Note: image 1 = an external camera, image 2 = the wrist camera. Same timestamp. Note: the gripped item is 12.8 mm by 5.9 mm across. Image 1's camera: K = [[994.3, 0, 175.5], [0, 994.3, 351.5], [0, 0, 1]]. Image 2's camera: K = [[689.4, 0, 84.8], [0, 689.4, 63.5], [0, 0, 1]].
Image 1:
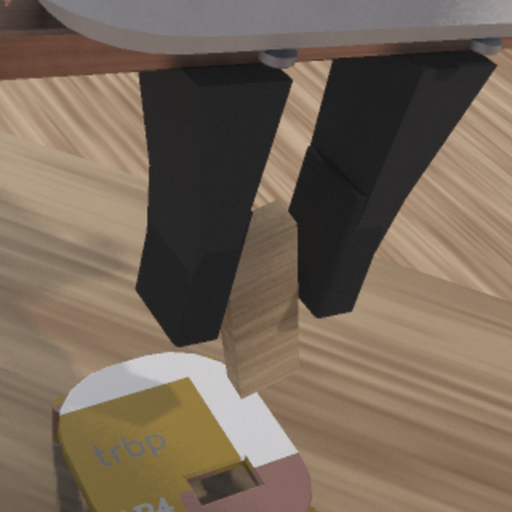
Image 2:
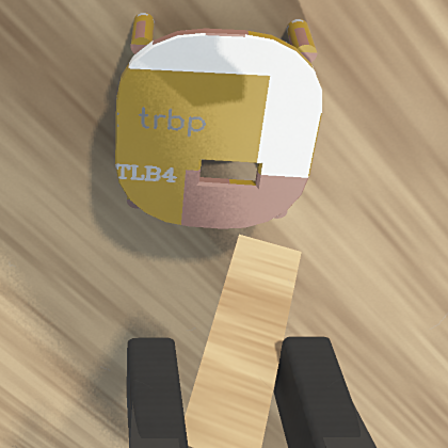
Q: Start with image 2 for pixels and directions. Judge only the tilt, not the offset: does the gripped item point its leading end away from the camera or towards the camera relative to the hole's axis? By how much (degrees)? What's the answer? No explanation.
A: 2° towards
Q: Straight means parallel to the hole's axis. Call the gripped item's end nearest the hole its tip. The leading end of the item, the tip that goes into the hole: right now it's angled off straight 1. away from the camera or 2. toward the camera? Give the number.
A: 2
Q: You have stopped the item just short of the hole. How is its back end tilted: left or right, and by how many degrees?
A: Left, 17°
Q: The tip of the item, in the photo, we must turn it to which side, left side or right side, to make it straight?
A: left
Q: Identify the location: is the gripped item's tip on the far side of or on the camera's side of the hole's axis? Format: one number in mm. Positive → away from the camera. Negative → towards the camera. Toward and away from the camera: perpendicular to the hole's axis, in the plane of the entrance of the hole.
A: -1.8
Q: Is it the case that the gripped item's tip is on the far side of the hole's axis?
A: no
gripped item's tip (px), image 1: [263, 373]
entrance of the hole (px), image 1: [223, 480]
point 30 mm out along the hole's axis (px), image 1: [245, 386]
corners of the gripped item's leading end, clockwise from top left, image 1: [227, 376], [283, 348], [299, 370], [241, 399]
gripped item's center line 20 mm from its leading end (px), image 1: [258, 316]
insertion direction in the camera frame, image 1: [-0.10, 0.69, 0.72]
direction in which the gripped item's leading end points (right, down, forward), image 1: [0.11, 0.52, 0.85]
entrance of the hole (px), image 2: [229, 174]
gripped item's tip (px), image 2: [268, 252]
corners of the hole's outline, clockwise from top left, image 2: [201, 161], [259, 164], [256, 187], [199, 183]
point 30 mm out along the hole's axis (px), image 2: [238, 267]
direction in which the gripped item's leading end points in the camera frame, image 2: [0.39, -0.56, 0.73]
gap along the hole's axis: 28.0 mm
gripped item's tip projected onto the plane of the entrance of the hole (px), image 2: [255, 166]
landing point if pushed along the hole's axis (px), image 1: [241, 461]
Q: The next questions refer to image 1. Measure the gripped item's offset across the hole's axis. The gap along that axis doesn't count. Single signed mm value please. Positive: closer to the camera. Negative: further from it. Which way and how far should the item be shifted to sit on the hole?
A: 6.2
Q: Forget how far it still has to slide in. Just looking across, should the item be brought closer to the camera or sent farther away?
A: closer
